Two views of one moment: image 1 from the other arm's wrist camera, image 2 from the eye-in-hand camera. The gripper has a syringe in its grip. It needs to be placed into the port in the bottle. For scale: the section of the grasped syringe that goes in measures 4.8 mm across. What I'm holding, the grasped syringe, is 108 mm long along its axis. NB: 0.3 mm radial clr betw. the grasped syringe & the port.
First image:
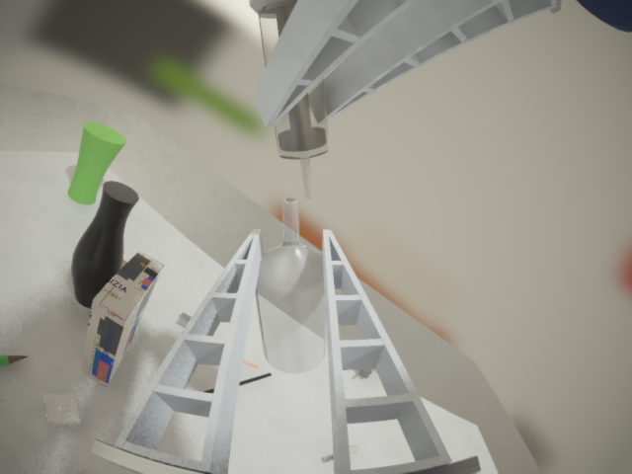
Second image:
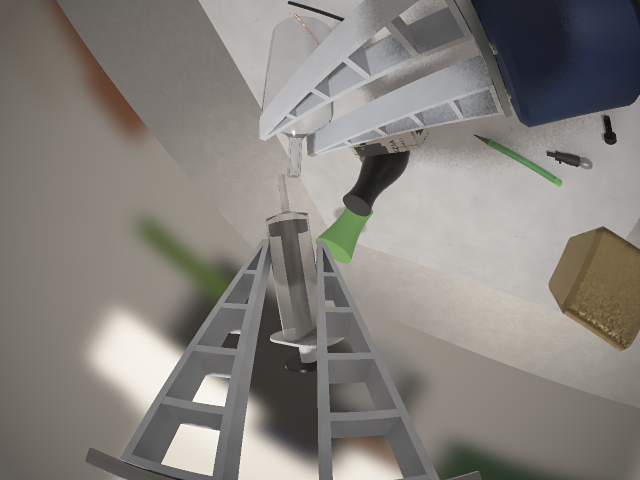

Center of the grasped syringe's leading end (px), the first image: [309, 197]
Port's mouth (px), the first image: [290, 199]
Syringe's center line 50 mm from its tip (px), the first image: [297, 96]
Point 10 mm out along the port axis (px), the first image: [290, 180]
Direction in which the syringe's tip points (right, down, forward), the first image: [0.10, 0.82, 0.57]
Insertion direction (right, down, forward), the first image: [-0.02, 0.89, 0.46]
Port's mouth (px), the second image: [293, 176]
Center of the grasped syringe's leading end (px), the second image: [280, 175]
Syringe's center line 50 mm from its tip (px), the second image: [293, 263]
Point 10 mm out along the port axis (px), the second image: [293, 192]
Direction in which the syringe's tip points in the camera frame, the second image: [-0.15, -0.99, 0.06]
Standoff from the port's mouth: 1.3 mm
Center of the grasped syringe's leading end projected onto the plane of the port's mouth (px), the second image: [281, 173]
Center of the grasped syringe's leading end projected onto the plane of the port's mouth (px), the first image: [309, 199]
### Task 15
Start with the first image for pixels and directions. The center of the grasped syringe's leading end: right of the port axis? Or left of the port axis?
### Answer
Right
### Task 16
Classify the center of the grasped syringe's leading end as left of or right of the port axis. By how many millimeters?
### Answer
Right, 9.5 mm
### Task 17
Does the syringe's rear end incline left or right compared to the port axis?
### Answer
Left
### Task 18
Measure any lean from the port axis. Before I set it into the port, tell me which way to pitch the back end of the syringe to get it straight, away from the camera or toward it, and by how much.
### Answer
Away from the camera by 7.4°
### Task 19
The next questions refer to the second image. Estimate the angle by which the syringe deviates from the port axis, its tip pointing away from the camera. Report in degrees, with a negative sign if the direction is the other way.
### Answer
1.5
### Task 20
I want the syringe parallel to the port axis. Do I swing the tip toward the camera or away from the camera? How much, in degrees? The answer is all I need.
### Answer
Toward, 1.5°
